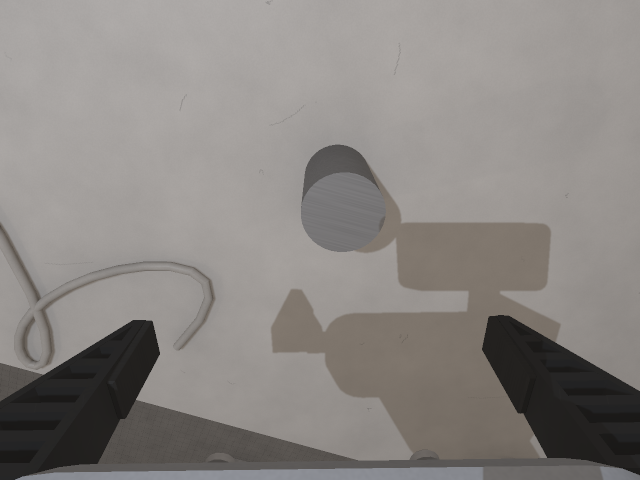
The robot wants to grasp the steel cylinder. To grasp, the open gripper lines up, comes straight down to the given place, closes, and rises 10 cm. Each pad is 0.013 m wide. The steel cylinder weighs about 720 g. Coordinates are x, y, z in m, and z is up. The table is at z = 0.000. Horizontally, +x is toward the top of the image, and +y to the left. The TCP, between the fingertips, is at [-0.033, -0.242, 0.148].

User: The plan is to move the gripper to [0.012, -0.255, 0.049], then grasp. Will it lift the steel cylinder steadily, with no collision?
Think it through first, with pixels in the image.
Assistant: Open fingertips: [241, 136] and [450, 133]
Their height above the table: 0.049 m
Way in: clear.
Between the pads: nothing. They close 0.008 m to the side of it.
Answer: No.

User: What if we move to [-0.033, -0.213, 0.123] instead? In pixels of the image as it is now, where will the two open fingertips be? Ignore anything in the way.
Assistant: [105, 294] and [383, 290]

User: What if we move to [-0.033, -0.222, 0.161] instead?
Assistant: [72, 365] and [433, 360]

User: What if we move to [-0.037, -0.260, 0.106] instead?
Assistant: [240, 279] and [489, 276]

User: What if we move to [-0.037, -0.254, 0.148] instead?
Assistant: [196, 346] and [519, 341]

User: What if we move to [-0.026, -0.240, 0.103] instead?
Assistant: [191, 252] and [442, 249]

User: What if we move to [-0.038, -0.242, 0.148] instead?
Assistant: [159, 347] and [482, 343]

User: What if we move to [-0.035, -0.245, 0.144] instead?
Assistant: [172, 333] and [490, 329]
